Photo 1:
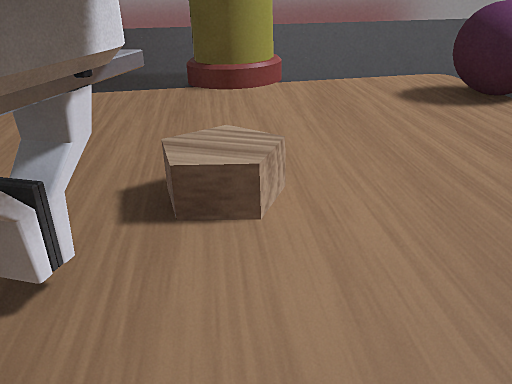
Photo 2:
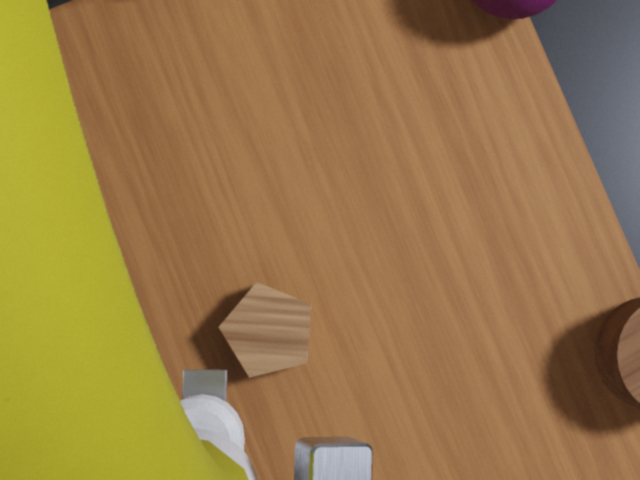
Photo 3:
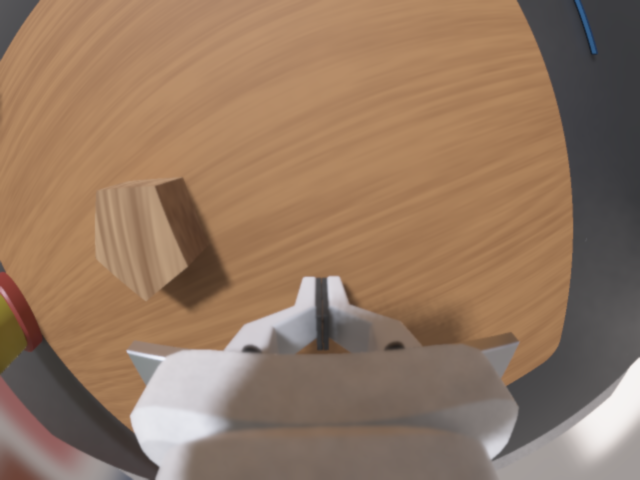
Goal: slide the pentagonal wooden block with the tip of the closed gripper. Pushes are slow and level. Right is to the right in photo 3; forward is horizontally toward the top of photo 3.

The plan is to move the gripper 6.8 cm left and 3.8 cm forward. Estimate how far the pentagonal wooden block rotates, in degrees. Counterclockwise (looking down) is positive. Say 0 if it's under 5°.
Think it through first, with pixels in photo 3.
The push goes from [321, 293] to [163, 211].
In photo 3, it goes mostly left.
The center of mass is at [146, 233].
The push's line passes above the center of mass.
Pushing left, above the center of mass, turns it counterclockwise.
Answer: 15

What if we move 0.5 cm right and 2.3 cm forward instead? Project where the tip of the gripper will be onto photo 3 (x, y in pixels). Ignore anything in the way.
[335, 244]
